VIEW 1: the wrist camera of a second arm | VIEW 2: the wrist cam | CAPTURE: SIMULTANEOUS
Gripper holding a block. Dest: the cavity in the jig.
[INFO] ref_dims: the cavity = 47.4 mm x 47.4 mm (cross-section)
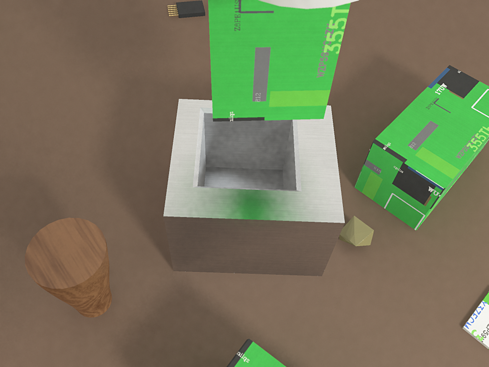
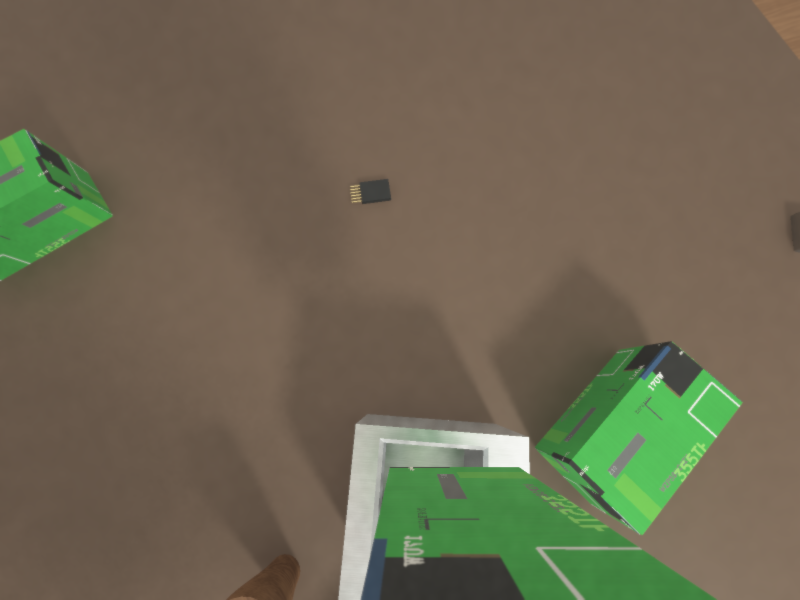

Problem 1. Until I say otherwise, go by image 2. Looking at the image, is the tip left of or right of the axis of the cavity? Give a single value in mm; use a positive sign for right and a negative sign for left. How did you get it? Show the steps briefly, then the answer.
Tip at (456, 539), cavity at (431, 502)
Gap along the axis ≈ 41.7 mm
Pushed straight in, it lands at (441, 499)
Its miss has a component of 11.5 px right
Scale that way ≈ 2.21 px/mm
Offset = 11.5 / 2.21 = 5.2 mm
=> 5.2

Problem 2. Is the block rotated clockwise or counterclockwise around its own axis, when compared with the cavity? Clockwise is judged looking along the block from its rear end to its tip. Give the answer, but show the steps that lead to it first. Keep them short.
Across its tip, its midline runs from (391, 539) to (522, 539)
Matched to the cavity, that would run from (391, 533) to (522, 545)
So it's rolled about 4° counterclockwise
=> Counterclockwise

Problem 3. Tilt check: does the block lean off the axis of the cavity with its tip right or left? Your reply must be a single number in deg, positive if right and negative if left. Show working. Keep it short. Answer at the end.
Tip at (456, 539)
30 mm back along its center line: (474, 590)
If it were straight, that would be at (476, 592)
The difference has a component of 1.4 px left
At about 4.03 px/mm, that's 1.4 / 4.03 = 0.3 mm
Its rear end leans asin(0.3 / 30) = 1° that way, so its tip points right
=> 1
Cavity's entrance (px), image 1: (247, 147)
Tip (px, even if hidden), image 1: (264, 83)
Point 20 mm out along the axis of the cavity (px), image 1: (250, 119)
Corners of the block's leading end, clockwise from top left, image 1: (212, 51), (307, 49), (321, 118), (214, 121)
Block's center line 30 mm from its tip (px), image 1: (268, 24)
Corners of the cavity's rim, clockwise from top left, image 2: (383, 443), (484, 451), (482, 567), (374, 558)
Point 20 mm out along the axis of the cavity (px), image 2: (435, 519)
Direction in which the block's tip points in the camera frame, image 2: [0.01, 0.25, 0.97]
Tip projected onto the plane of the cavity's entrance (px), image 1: (257, 144)
